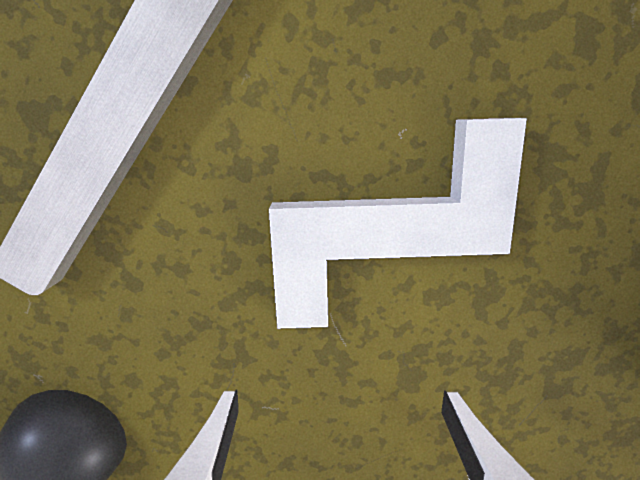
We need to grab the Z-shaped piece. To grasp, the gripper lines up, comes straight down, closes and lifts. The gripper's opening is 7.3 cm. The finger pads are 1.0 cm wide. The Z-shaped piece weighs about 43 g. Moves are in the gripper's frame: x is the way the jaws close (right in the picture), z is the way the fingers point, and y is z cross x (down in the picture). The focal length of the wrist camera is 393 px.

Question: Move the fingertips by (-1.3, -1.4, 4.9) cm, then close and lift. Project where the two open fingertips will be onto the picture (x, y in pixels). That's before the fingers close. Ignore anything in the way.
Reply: (228, 302) and (385, 303)

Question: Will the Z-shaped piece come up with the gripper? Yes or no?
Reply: Yes

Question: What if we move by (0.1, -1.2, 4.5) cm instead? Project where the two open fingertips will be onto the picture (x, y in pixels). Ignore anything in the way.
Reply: (257, 310) and (417, 311)

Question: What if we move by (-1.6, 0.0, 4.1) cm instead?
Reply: (220, 337) and (380, 338)

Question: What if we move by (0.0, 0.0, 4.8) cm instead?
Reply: (257, 329) and (411, 331)

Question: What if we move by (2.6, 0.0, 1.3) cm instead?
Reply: (311, 377) and (498, 378)
